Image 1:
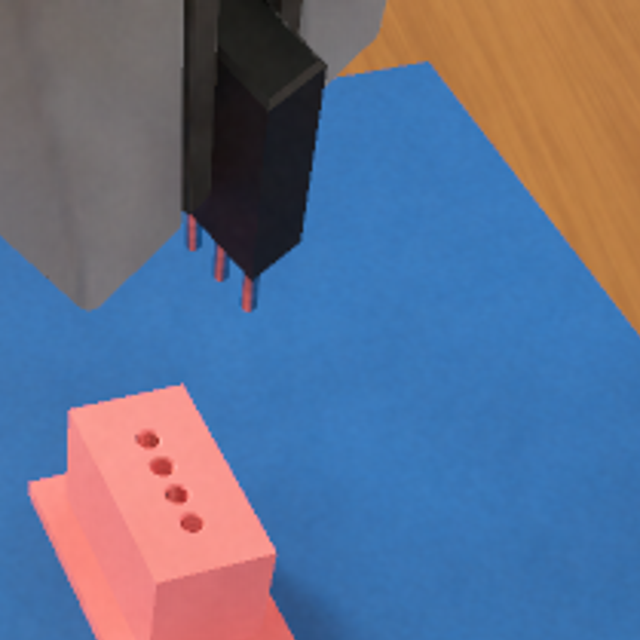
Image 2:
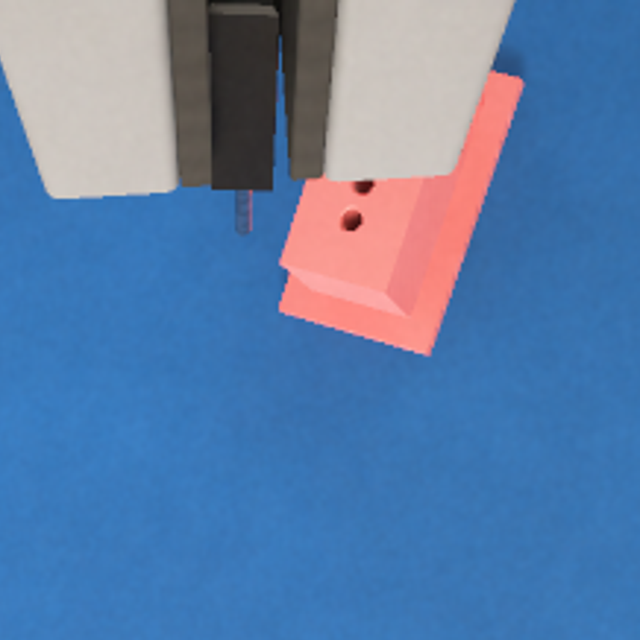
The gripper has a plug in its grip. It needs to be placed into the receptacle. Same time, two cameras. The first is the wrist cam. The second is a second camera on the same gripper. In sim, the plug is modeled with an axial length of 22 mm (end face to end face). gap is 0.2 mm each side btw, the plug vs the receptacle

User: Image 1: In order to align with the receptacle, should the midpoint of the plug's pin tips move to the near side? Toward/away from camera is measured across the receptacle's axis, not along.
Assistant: Yes
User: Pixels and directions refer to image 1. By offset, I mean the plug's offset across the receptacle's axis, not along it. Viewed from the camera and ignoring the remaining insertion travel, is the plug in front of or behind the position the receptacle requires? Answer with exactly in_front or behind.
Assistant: behind
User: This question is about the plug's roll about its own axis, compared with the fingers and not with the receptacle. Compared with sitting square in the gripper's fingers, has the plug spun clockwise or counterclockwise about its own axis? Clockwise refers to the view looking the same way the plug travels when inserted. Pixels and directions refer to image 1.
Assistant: Clockwise
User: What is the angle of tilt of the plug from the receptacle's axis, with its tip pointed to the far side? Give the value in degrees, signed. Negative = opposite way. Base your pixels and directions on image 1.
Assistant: 23
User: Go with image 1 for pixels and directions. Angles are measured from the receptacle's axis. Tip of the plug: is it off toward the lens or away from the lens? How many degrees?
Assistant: Away from the lens, 23°
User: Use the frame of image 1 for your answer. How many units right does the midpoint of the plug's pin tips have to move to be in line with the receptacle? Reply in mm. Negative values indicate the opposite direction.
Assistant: -0.7
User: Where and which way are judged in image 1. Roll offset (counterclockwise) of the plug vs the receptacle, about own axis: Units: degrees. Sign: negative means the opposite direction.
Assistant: 19
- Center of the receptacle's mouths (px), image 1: (170, 479)
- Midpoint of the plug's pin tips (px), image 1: (207, 258)
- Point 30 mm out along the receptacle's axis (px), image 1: (220, 24)
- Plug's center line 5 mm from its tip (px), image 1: (209, 211)
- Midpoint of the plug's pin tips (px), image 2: (245, 172)
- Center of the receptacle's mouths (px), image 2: (369, 163)
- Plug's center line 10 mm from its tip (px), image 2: (246, 70)
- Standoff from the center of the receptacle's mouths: 12.1 mm
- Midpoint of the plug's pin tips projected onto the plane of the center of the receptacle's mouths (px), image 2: (301, 226)
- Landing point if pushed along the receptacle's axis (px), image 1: (188, 414)
